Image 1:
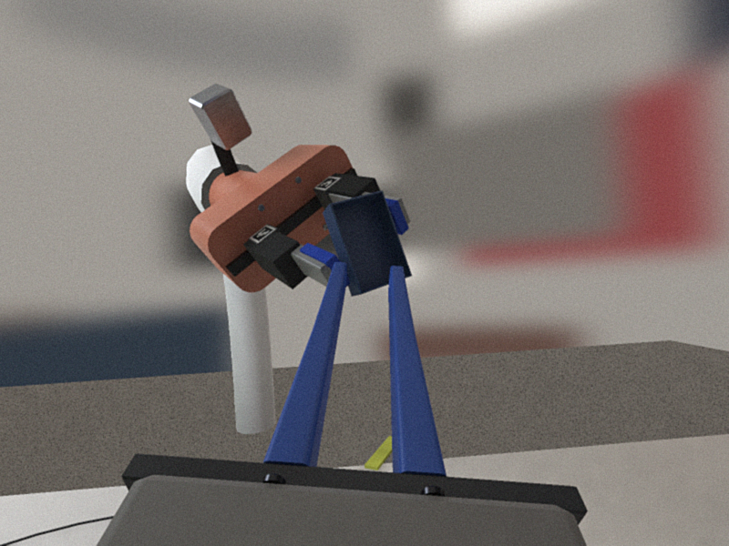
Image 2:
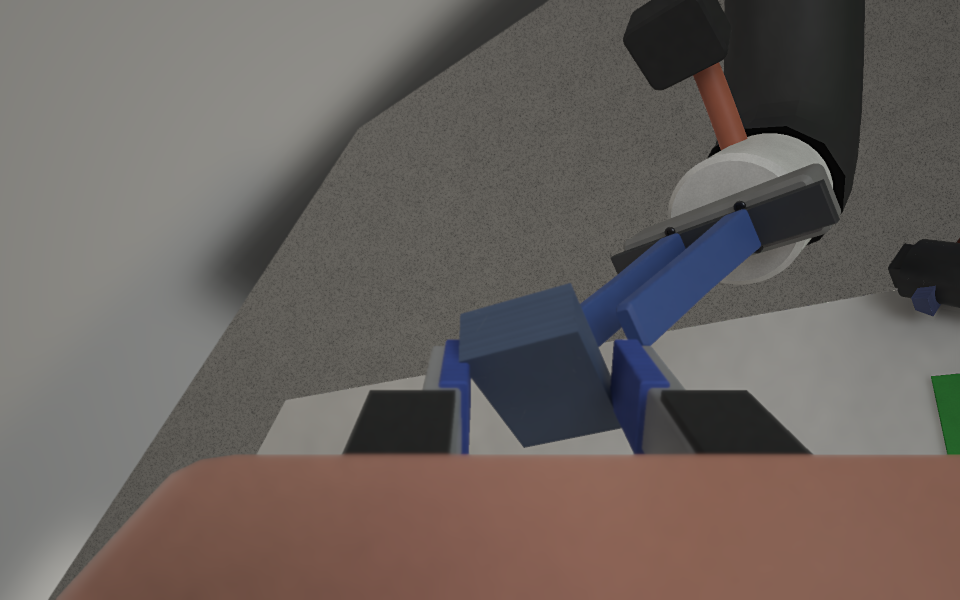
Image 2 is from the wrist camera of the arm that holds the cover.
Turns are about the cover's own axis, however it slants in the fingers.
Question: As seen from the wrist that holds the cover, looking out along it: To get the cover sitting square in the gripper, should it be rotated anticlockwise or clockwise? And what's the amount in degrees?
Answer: clockwise, 23 degrees
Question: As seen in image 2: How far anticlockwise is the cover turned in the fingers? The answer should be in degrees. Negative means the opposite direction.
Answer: 23
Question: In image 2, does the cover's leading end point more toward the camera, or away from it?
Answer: away
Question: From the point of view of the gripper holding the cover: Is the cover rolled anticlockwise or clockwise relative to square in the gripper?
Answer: anticlockwise
